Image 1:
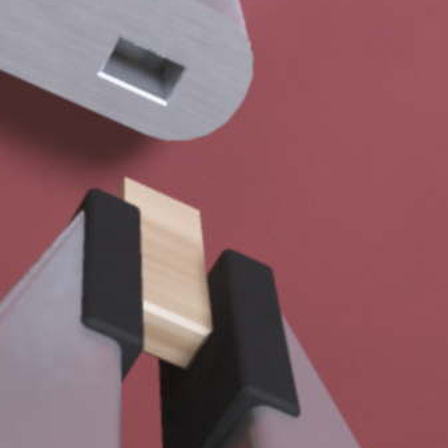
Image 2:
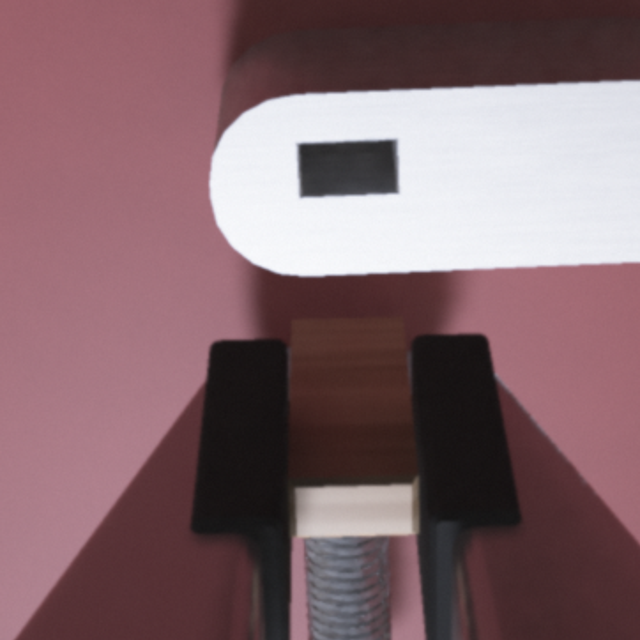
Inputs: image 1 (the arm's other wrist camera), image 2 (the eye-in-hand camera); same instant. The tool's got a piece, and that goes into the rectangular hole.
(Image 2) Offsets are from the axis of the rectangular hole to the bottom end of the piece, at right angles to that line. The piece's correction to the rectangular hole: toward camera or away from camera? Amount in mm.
Away from camera, 0.8 mm.
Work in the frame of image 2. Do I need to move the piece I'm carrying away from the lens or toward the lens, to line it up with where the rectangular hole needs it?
I need to move it away from the lens.
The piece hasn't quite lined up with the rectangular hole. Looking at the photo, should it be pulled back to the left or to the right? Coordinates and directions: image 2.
It should be pulled back to the right.
